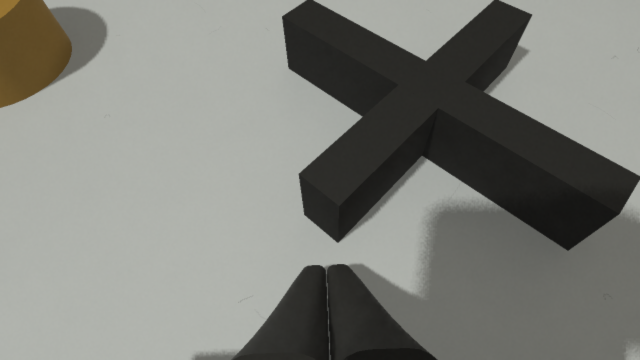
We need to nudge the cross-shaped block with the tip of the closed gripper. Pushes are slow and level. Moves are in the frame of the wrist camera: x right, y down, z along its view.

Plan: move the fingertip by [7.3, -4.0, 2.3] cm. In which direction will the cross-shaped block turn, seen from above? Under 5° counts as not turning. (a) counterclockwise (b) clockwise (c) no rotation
a

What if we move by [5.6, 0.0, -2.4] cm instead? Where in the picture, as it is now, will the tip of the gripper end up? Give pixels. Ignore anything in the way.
[548, 312]
